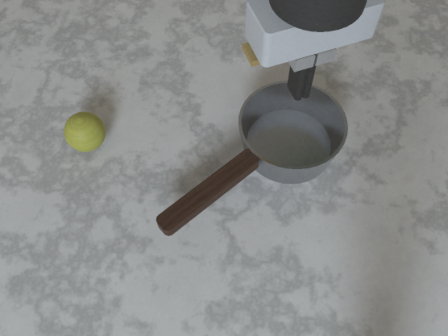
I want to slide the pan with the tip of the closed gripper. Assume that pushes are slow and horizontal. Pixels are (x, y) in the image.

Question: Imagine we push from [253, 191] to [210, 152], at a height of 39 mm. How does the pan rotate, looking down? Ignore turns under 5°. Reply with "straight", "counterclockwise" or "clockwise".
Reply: clockwise
